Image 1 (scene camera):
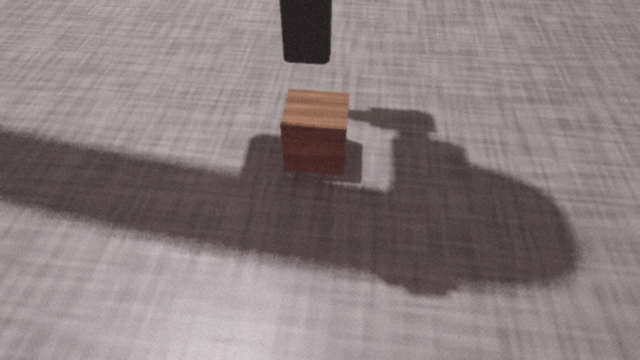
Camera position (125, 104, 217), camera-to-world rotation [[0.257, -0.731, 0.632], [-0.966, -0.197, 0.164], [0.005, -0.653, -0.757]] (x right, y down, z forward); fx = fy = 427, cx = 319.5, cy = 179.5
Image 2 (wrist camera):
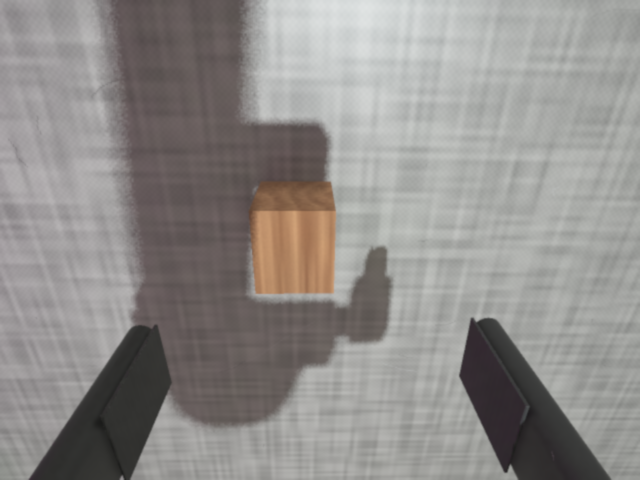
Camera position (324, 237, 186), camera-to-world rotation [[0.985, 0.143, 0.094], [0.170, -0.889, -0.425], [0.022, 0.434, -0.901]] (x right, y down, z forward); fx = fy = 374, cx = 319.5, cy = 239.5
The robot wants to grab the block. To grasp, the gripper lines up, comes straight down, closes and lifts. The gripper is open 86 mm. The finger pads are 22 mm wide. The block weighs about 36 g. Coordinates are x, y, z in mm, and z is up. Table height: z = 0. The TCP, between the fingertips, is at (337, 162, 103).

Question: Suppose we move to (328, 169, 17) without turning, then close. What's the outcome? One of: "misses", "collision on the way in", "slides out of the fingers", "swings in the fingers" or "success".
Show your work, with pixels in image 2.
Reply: Open fingertips: (207, 214) and (384, 212)
Their height above the table: 17 mm
Way in: clear.
The fingers overlap it by 25 mm from their tips.
Width at the pads: 35 mm
Once gripped, the pads press on it head-on.
Weight: about 36 g
Center of mass: (295, 234), 10 mm horizontally from the middle of where it's gripped
The pads can hold that.
Answer: success

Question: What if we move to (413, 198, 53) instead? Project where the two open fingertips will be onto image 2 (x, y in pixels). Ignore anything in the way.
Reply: (412, 214) and (632, 211)

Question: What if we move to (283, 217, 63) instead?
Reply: (28, 106) and (308, 103)

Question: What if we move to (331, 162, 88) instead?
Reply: (159, 320) and (428, 314)

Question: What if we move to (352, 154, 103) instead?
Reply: (216, 380) and (502, 373)

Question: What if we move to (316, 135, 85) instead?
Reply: (123, 371) and (365, 366)

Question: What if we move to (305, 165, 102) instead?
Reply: (48, 330) and (358, 323)

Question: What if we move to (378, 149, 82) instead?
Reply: (302, 352) and (537, 347)

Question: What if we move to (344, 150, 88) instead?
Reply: (201, 352) and (455, 346)
